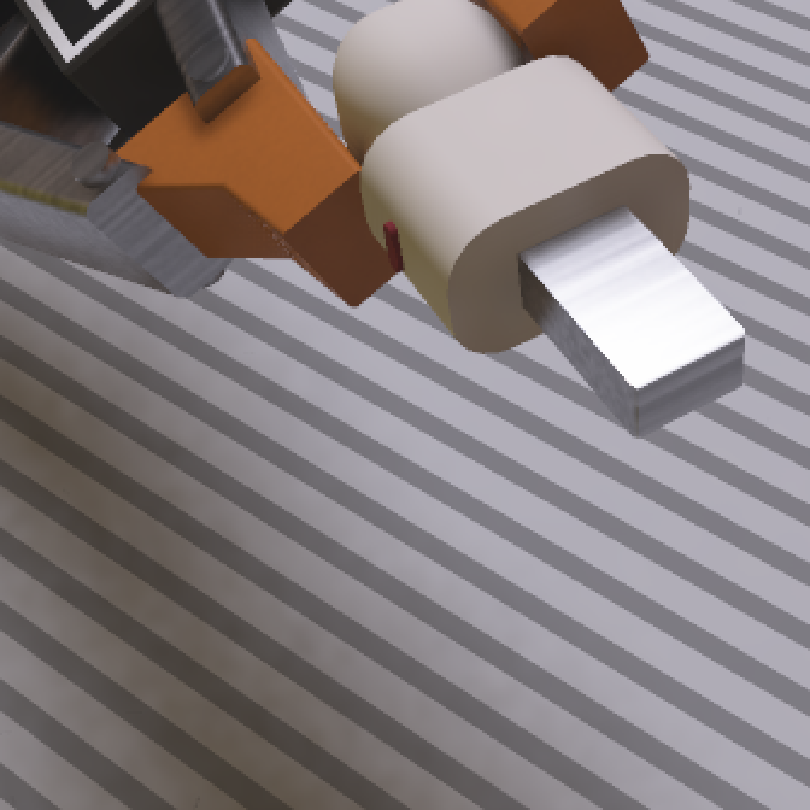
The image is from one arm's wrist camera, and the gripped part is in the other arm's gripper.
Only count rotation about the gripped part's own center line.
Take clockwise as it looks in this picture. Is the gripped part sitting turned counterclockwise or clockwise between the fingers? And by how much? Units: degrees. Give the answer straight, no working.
clockwise, 23°
